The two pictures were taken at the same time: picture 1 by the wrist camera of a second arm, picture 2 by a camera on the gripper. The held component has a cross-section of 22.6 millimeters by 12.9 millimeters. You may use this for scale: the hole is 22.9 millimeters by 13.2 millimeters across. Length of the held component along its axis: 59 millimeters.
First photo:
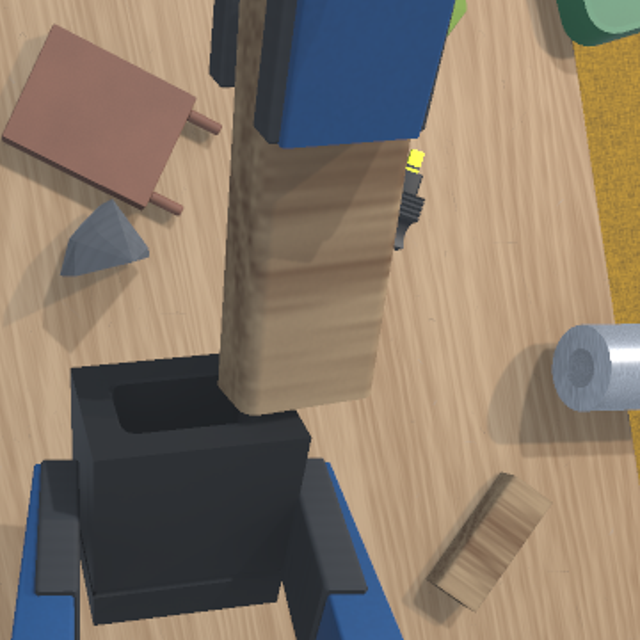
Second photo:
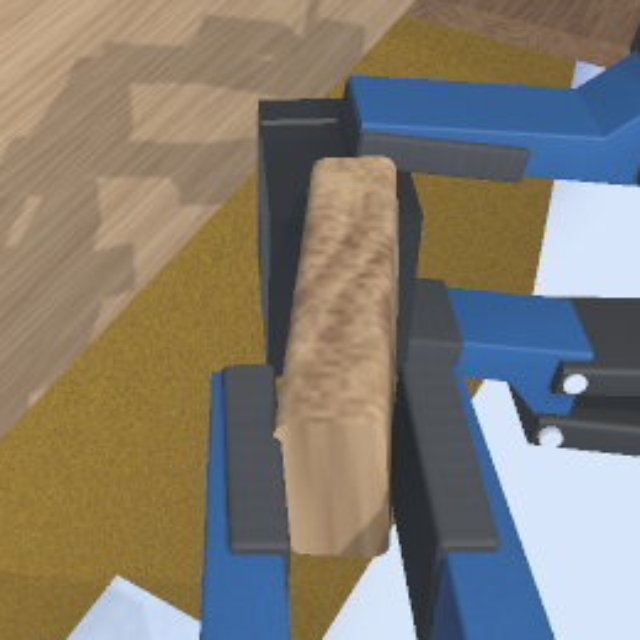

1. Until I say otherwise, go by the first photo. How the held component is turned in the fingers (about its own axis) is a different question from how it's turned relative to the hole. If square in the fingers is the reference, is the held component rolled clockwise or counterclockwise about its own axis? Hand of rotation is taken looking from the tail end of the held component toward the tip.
Counterclockwise
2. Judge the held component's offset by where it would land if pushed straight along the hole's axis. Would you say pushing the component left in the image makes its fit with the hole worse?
No
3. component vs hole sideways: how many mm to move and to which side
17.1 mm, left
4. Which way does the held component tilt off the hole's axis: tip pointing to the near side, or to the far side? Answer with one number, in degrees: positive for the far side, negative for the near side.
-9
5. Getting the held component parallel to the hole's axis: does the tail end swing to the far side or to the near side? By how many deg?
9° to the near side
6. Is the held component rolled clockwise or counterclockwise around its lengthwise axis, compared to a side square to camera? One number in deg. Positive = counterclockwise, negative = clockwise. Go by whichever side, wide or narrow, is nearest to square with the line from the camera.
29
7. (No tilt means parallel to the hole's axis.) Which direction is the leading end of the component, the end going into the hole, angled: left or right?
right
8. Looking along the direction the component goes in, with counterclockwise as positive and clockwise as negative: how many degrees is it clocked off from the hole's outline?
6°
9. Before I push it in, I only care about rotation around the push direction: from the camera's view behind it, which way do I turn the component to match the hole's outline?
Clockwise
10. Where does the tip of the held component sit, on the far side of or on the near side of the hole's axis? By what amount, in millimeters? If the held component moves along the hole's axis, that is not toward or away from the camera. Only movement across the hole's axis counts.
5.3 mm to the far side
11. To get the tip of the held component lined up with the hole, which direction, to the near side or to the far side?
Near side
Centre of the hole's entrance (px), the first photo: x=184, y=400
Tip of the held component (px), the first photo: x=293, y=388
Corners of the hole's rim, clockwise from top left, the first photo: x=108, y=383, x=239, y=370, x=264, y=418, x=123, y=433
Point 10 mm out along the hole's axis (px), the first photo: x=188, y=350
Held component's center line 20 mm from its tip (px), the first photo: x=305, y=272
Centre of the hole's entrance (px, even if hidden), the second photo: x=341, y=300
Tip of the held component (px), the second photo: x=356, y=218
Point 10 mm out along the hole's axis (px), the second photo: x=347, y=338
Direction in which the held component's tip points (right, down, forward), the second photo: [0.17, -0.59, 0.79]
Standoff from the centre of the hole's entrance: 1.3 mm
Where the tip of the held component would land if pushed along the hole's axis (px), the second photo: x=355, y=213
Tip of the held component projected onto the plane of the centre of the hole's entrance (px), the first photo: x=291, y=394
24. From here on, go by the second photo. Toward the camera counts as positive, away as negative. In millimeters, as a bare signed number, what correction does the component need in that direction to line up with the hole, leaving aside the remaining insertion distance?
-17.3
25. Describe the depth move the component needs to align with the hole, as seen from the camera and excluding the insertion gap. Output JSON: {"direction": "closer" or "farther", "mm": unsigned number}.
{"direction": "farther", "mm": 17.3}
